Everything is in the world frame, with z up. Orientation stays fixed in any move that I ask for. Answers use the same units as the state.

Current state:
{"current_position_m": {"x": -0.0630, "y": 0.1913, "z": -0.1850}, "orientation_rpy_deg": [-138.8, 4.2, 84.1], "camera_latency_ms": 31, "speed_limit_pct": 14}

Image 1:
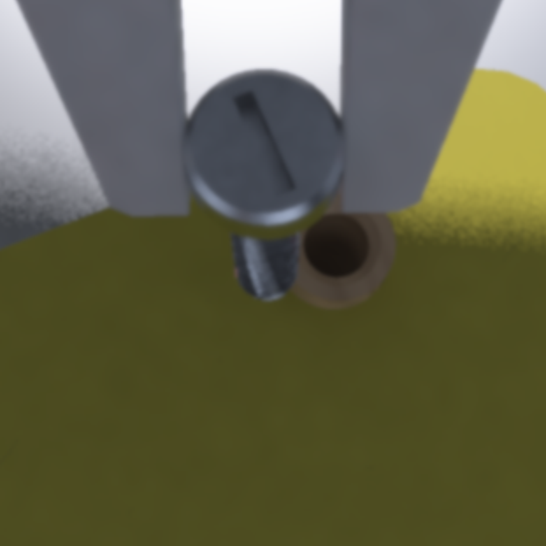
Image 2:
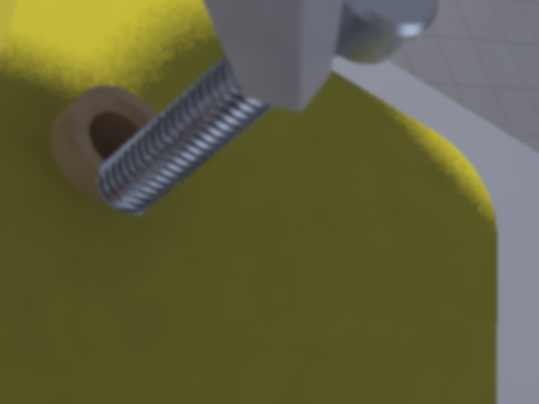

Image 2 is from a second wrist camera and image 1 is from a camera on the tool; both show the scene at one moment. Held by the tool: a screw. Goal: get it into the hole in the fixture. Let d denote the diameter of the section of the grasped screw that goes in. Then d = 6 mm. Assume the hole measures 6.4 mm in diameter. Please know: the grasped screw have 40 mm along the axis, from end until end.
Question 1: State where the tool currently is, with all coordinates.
{"x": -0.0630, "y": 0.1913, "z": -0.1850}
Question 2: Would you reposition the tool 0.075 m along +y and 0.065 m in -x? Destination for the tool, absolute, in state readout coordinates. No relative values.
{"x": -0.1280, "y": 0.2663, "z": -0.1850}
